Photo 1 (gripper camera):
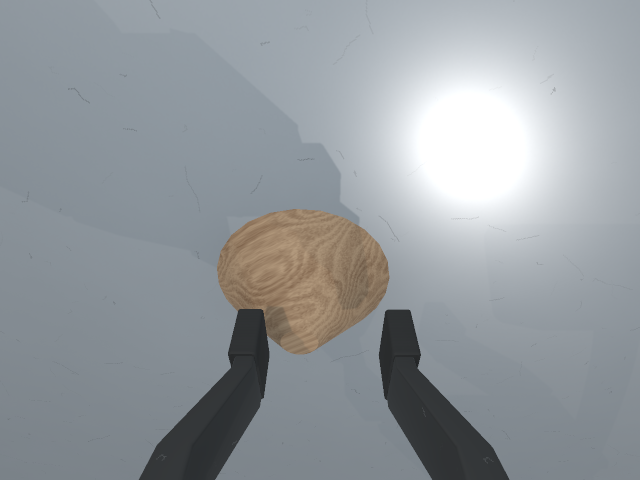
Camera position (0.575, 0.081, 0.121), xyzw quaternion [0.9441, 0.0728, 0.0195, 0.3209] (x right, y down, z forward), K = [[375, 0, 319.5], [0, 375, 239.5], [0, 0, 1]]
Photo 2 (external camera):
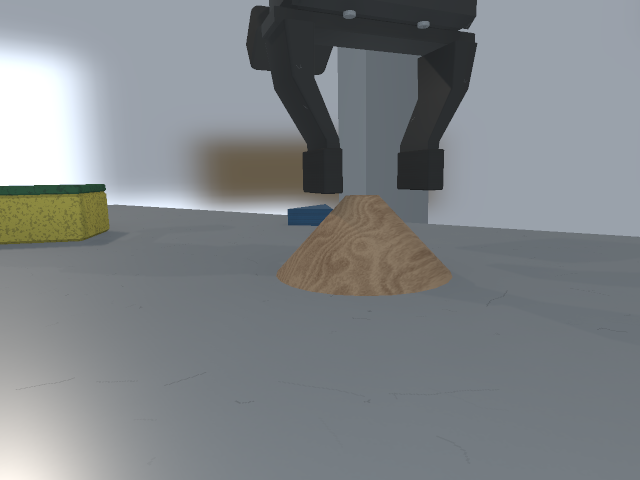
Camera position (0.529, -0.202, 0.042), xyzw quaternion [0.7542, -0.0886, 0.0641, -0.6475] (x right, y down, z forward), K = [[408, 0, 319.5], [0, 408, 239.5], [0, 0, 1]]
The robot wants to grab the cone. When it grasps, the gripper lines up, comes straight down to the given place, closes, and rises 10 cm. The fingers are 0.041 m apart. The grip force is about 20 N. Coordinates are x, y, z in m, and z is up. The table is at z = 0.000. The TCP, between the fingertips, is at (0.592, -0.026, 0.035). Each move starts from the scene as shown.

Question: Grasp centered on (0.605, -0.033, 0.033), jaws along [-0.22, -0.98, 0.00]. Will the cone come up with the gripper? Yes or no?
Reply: No

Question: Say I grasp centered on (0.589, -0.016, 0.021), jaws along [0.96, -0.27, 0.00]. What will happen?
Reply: It slips out of the fingers as they lift.
